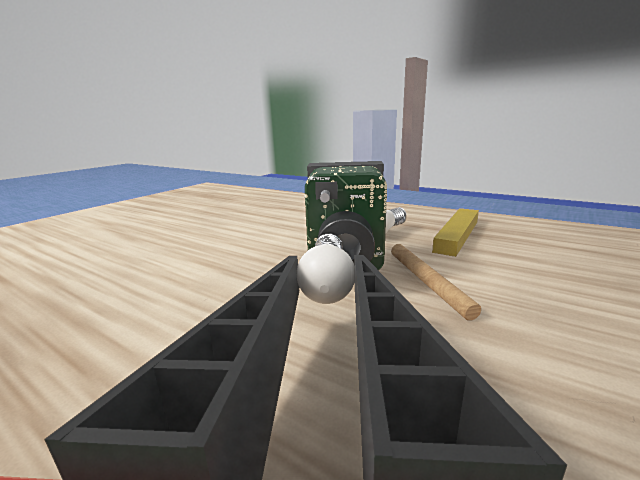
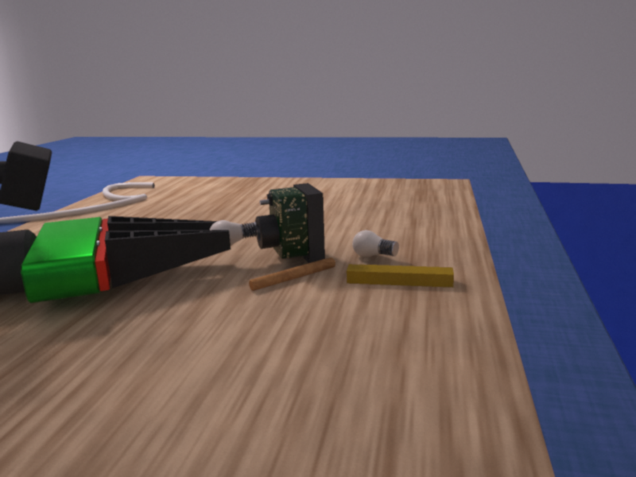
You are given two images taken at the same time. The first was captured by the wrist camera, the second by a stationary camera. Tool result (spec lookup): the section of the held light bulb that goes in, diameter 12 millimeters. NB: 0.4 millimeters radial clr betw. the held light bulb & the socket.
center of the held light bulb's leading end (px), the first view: [329, 246]
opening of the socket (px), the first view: [345, 247]
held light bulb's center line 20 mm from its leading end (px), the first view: [326, 267]
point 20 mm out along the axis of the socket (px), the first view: [345, 267]
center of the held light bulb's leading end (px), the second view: [256, 229]
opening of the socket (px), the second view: [258, 232]
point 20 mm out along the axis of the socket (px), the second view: [232, 236]
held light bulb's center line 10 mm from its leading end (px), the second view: [243, 231]
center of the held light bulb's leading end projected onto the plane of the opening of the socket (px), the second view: [256, 229]
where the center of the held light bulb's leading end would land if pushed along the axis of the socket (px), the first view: [329, 245]

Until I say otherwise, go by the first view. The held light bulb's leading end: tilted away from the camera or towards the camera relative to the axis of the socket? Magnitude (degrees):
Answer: 2 degrees towards

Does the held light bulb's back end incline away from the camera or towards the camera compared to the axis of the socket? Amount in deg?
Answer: 2 degrees away

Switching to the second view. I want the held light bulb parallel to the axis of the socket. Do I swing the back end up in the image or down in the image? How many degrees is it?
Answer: 2 degrees up
